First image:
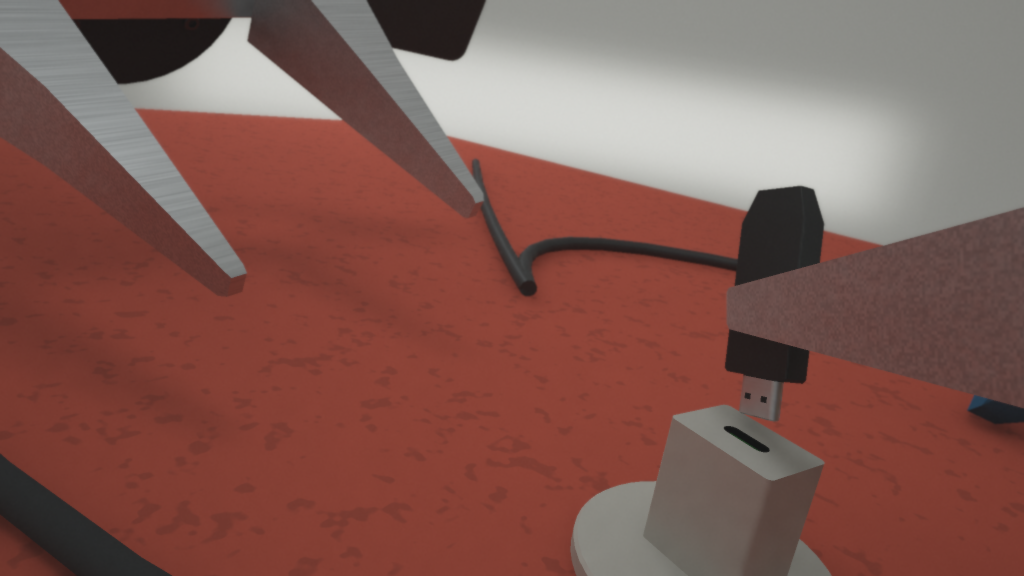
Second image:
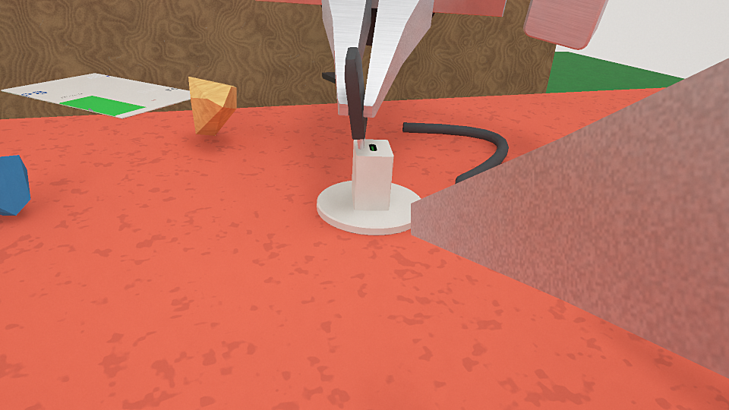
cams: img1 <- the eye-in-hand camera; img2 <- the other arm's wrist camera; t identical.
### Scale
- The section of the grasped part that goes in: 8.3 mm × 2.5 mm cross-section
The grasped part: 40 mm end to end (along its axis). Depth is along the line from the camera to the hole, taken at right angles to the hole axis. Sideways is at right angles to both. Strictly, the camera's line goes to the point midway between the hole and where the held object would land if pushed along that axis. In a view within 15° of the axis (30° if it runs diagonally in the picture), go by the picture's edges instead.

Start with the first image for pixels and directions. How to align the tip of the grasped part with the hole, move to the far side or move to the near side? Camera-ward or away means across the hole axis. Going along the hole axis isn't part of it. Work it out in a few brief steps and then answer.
The first image: lower end at (758, 417), hole at (746, 438)
The second image: lower end at (361, 143), hole at (372, 147)
Let g be the gap along the axis, d the offset away from the first image's camera, and s the offset to the right in the first image
s ≈ 0.9 mm
In the first image it looks 4.3 mm out along the axis: 0.91 g + 0.42 d = 4.3
In the second image it looks -4.8 mm across the axis (right is positive): -0.79 d - 0.62 s = -4.8
Solving: g = 2.2 mm, d = 5.4 mm
So: near side
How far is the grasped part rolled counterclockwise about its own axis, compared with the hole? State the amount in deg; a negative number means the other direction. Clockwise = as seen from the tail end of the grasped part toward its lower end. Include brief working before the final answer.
Across its lower end, its midline runs from (741, 412) to (777, 421)
Matched to the hole, that would run from (738, 412) to (779, 421)
So it's rolled about 9° clockwise
So: -9
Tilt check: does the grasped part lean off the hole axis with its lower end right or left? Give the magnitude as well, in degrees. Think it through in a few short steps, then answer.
Lower end at (758, 417)
30 mm back along its center line: (778, 247)
If it were straight, that would be at (806, 252)
The difference has a component of 29.2 px left
At about 6.32 px/mm, that's 29.2 / 6.32 = 4.6 mm
Its tail end leans asin(4.6 / 30) = 9° that way, so its lower end points right
So: right, 9 deg
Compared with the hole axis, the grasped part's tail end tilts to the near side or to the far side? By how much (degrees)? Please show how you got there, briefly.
If it were straight, the grasped part would be seen about 67° from end-on
It's seen about 84° from end-on
Its tail end leans 84 - 67 = 17° to the far side, so its lower end points to the near side
So: far side, 17 deg
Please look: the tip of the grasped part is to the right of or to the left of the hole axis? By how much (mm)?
right, 0.9 mm
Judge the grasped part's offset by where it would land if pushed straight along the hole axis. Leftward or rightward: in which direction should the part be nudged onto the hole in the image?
Leftward
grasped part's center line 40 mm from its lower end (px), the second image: (351, 53)
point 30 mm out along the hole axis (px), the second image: (377, 75)
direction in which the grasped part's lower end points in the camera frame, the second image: [0.09, 0.72, 0.69]
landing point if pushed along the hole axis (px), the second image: (361, 148)
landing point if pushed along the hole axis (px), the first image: (755, 428)
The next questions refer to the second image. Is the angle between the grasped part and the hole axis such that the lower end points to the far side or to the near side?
far side
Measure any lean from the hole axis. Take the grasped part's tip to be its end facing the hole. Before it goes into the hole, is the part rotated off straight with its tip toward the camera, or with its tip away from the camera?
It's rotated with its tip away from the camera.
